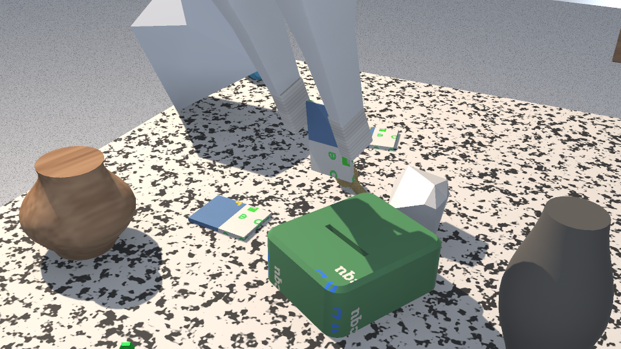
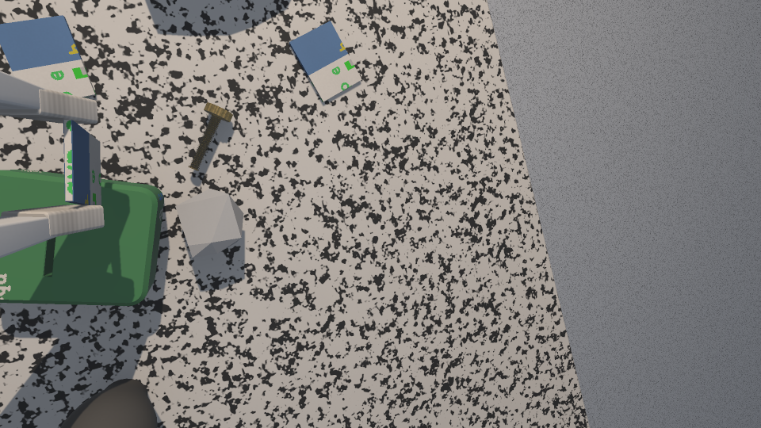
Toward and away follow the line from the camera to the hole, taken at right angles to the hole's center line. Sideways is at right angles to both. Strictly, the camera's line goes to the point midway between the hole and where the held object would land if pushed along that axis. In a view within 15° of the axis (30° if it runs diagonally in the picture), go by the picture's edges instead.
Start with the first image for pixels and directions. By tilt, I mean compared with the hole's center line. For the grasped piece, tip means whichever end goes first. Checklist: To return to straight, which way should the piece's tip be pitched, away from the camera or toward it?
The tip should be pitched 6.3° away from the camera.

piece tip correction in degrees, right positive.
-5.9

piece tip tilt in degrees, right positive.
5.9

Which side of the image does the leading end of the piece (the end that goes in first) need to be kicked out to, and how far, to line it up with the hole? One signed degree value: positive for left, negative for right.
5.9°

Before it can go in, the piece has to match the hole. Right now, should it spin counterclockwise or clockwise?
clockwise

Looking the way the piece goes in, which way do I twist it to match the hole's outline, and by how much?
Clockwise, 8.1°

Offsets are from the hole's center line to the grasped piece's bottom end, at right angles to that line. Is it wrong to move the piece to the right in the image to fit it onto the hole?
No

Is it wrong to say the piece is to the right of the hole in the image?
Yes

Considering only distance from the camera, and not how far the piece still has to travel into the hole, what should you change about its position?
Move it closer to the camera
